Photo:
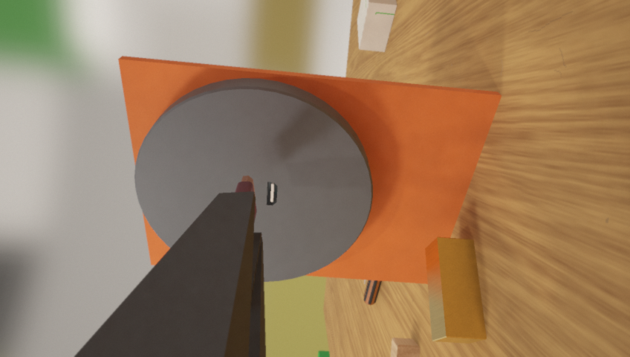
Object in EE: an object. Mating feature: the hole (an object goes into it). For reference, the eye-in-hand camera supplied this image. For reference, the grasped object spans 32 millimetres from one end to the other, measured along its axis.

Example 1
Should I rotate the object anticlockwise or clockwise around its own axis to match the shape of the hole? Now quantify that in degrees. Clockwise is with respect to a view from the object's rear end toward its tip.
9 degrees clockwise

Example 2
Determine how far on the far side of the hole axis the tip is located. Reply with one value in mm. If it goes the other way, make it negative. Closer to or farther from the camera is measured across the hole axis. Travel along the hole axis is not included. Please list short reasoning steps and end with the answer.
Tip at (249, 188), hole at (272, 194)
Gap along the axis ≈ 12.3 mm
Pushed straight in, it lands at (252, 174)
Its miss has a component of 15.6 px nearer to the camera
Scale that way ≈ 1.62 px/mm
Offset = 15.6 / 1.62 = 9.6 mm
Answer: -9.6

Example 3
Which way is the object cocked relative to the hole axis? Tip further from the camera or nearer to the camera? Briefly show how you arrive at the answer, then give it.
If it were straight, the object would be seen about 35° from end-on
It's seen about 30° from end-on
Its rear end leans 35 - 30 = 5° nearer to the camera, so its tip points further from the camera
Answer: further
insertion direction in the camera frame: [0.00, -0.54, 0.84]
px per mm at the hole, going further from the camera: 1.6
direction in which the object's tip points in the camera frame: [-0.02, -0.46, 0.89]
